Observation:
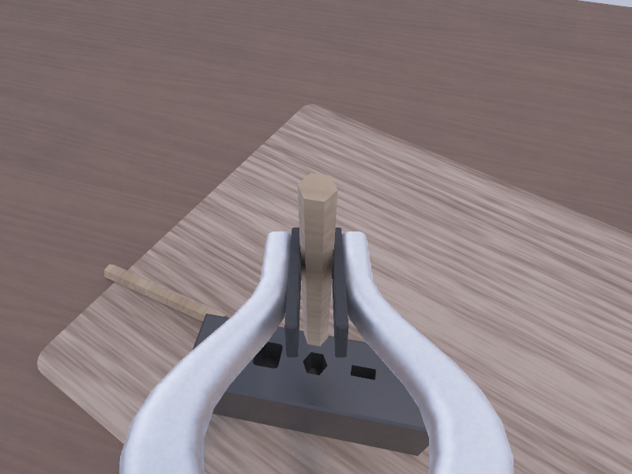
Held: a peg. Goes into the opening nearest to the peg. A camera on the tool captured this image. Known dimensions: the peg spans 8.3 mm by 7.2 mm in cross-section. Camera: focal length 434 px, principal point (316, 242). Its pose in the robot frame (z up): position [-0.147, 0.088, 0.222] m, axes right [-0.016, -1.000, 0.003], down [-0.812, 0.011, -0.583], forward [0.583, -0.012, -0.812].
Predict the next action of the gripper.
It's lined up and straight, so push it straight in.

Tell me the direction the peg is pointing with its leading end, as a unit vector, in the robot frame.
[0.00, 0.00, -1.00]

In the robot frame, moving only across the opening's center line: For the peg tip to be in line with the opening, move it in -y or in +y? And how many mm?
0 mm

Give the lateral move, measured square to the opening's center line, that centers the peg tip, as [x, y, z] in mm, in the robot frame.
[-0.2, 0.3, 0.0]

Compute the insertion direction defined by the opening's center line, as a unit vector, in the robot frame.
[0.00, 0.00, -1.00]

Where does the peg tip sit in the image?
(315, 335)

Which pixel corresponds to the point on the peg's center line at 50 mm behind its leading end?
(316, 251)

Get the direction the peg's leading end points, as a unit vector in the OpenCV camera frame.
[-0.01, 0.58, 0.81]

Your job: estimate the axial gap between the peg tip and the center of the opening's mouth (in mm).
26 mm

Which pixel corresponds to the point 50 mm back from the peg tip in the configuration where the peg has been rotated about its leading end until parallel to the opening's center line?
(316, 251)

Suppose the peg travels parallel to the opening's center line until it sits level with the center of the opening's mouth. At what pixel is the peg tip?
(315, 362)

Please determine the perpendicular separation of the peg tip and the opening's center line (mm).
0 mm
